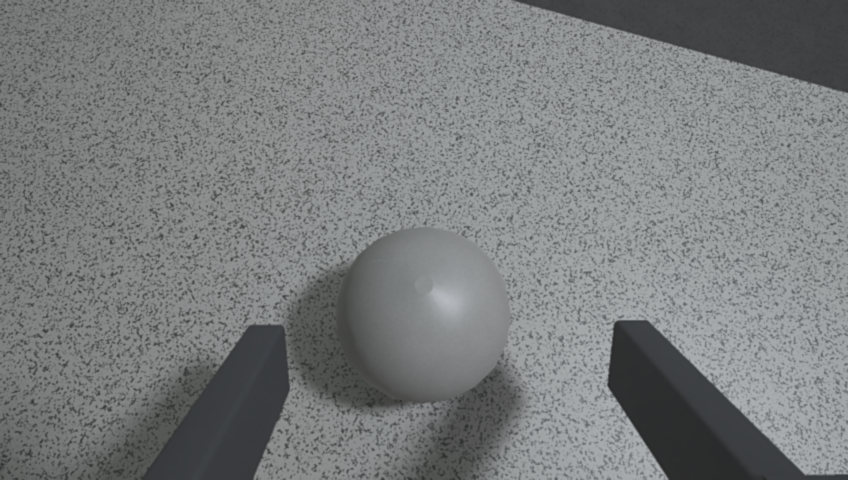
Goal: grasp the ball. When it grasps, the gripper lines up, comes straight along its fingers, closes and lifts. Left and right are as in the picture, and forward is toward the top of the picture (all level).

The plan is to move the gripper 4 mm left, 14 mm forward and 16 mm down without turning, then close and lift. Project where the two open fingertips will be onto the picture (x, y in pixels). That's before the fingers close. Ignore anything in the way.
(293, 324) and (576, 321)

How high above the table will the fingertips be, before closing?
36 mm

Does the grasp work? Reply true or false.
true
